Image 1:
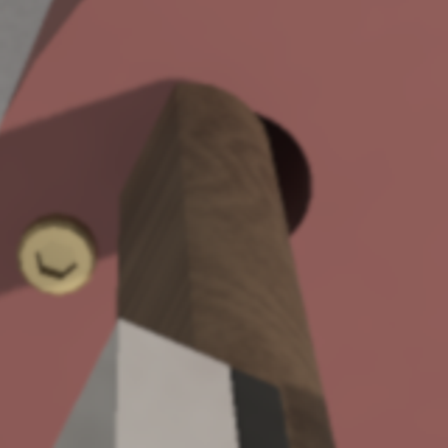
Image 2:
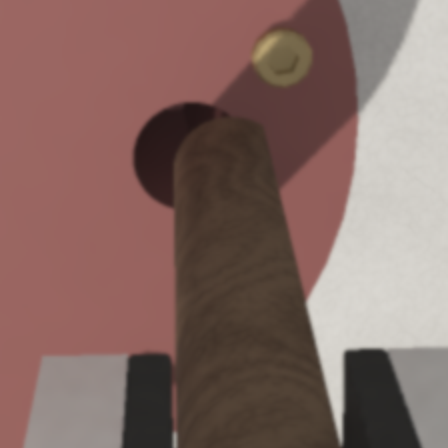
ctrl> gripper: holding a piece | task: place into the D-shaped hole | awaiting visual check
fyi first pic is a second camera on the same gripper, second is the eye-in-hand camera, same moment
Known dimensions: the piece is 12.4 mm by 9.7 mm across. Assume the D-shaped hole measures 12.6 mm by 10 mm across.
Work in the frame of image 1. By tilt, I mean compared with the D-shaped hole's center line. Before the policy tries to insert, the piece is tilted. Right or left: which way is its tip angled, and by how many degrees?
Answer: Left, 3 degrees
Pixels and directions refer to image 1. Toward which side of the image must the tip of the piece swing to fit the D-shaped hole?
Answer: Right
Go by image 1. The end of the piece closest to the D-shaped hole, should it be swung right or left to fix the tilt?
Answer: It should be swung right.
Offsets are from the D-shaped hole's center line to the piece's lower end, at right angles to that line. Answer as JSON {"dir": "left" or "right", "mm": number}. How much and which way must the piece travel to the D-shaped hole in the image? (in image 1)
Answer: {"dir": "right", "mm": 3.3}
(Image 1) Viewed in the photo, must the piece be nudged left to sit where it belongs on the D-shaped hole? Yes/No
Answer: No
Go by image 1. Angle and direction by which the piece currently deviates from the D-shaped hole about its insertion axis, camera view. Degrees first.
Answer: 23° counterclockwise
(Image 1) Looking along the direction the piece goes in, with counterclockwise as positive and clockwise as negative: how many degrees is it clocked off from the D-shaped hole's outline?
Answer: 23°
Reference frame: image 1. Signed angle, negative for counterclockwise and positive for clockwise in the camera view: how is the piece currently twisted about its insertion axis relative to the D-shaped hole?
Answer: -23°
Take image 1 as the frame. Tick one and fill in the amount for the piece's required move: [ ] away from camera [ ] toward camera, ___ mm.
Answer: Away from camera, 2.8 mm
